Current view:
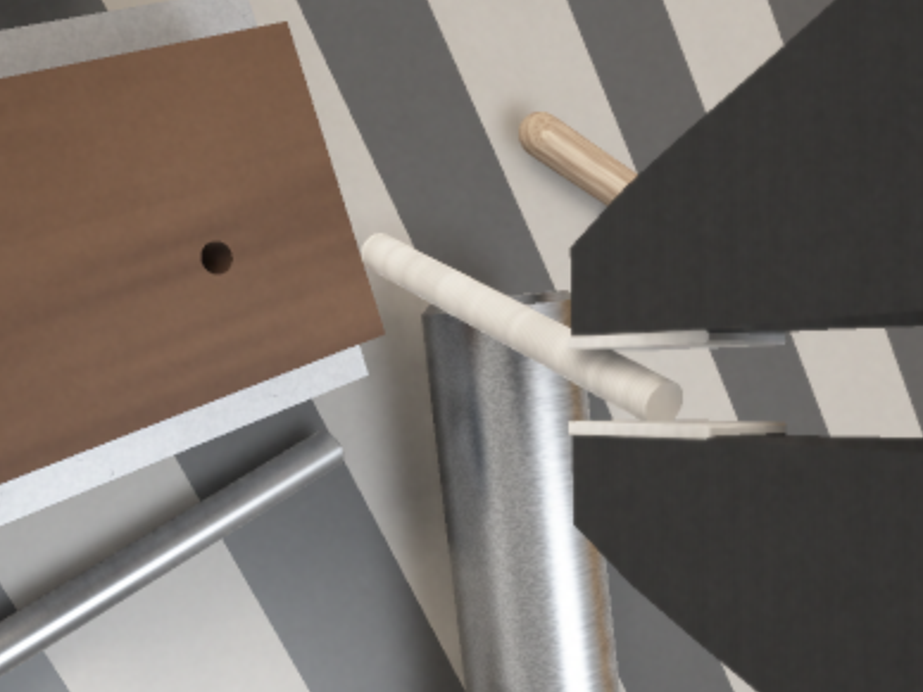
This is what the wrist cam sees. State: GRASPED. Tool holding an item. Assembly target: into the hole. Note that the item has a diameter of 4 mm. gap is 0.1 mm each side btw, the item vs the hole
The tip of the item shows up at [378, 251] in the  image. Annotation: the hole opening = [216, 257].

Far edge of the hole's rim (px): [232, 255]
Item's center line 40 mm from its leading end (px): [619, 380]
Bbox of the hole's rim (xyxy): [200, 241, 232, 274]
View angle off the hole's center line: 25°
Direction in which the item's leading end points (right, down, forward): [-0.62, -0.34, 0.71]
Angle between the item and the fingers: 20°

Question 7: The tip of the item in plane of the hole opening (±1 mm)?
No
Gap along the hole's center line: 34.6 mm
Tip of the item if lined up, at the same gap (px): [358, 230]
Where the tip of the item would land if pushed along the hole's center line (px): [234, 275]
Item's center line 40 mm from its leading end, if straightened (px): [632, 209]

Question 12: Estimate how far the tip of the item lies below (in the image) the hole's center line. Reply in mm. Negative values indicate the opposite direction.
2.6

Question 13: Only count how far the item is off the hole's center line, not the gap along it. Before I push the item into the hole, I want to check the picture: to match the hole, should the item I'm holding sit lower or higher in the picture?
higher

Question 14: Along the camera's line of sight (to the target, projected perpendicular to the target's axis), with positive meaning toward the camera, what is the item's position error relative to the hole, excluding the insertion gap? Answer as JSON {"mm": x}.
{"mm": -1.9}

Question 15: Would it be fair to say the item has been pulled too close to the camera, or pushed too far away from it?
pushed

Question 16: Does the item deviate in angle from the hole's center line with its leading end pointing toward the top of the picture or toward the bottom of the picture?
Up
